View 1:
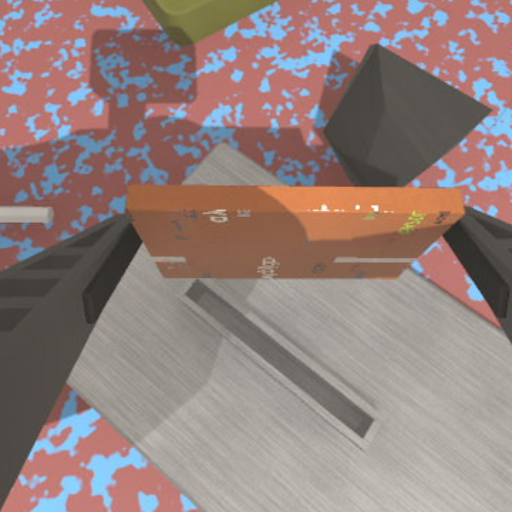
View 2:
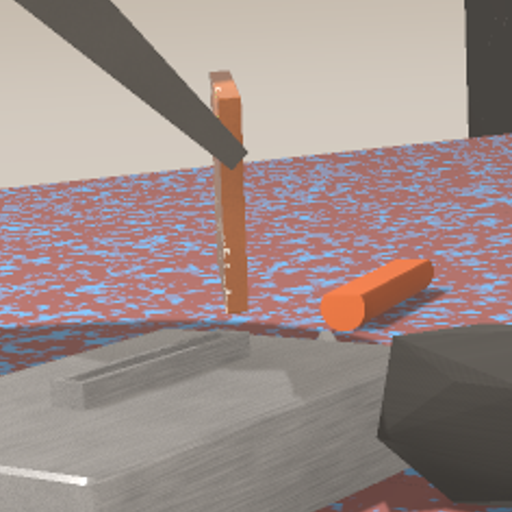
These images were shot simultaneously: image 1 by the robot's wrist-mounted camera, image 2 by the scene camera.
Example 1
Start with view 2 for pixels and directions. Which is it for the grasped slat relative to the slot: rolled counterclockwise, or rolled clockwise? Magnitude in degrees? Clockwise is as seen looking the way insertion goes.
Counterclockwise, 38 degrees

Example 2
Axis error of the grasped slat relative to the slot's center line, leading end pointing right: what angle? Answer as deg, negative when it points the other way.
-1

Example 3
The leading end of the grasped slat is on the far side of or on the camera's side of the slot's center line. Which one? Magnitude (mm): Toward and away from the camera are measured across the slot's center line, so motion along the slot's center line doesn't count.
Camera's side, 1.8 mm

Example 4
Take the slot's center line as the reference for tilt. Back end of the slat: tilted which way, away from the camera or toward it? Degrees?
Toward the camera, 3°

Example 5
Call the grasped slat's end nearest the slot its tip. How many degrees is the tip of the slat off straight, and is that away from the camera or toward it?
3°, away from the camera

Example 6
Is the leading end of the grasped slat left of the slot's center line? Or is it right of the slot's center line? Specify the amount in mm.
Right, 20.8 mm

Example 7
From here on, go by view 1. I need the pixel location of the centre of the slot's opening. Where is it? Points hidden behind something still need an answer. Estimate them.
(274, 353)

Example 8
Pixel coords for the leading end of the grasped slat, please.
(280, 269)

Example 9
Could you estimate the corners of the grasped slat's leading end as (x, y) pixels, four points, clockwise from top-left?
(165, 259), (393, 260), (395, 279), (164, 278)

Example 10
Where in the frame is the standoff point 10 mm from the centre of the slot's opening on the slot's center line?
(274, 349)

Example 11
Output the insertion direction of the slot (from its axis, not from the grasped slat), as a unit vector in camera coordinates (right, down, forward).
[0.01, 0.42, 0.91]

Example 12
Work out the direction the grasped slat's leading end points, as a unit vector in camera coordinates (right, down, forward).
[-0.04, 0.44, 0.90]

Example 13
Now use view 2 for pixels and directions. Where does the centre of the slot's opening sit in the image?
(154, 354)

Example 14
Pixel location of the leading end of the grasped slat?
(231, 285)

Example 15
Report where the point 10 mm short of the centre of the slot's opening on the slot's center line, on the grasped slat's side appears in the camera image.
(152, 316)

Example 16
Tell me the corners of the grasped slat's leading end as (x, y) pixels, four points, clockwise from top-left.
(217, 261), (237, 260), (248, 313), (226, 314)

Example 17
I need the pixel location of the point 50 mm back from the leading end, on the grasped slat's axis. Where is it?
(224, 87)

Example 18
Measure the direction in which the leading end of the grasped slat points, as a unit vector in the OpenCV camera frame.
[0.04, 0.97, 0.25]

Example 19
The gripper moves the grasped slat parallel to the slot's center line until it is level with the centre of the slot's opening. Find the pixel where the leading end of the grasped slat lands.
(235, 351)

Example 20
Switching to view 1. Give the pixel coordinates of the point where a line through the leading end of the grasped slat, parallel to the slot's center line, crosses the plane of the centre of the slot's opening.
(280, 283)

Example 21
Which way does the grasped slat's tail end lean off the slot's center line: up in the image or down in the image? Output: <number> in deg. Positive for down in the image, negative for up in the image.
-1
